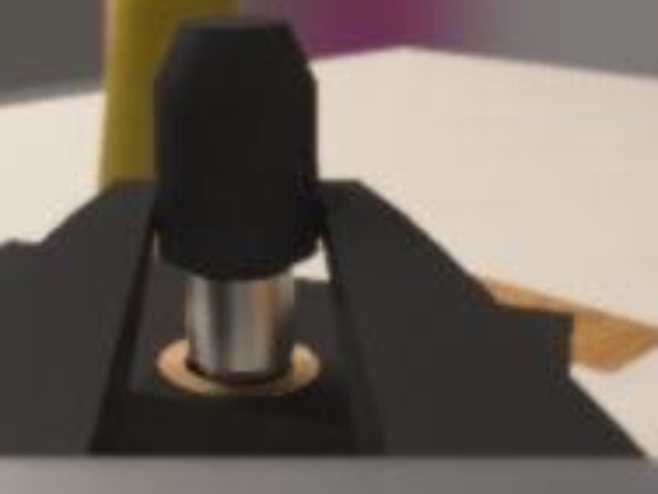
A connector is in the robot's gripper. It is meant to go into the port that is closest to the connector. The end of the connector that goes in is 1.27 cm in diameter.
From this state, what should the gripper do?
Tilt the connector's top 3° right, pivoting on its lower end. Move the connector 4 mm farther from the camera. Then push it straight in.
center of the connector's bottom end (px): (241, 365)
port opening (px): (238, 363)
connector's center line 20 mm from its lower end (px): (237, 197)
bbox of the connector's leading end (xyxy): [203, 350, 279, 381]
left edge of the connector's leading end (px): (203, 366)
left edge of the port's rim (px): (183, 361)
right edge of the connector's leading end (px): (279, 364)
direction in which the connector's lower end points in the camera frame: [0.02, 1.00, 0.08]
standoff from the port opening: 1 mm
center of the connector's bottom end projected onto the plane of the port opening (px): (241, 375)
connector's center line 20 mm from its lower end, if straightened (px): (246, 197)
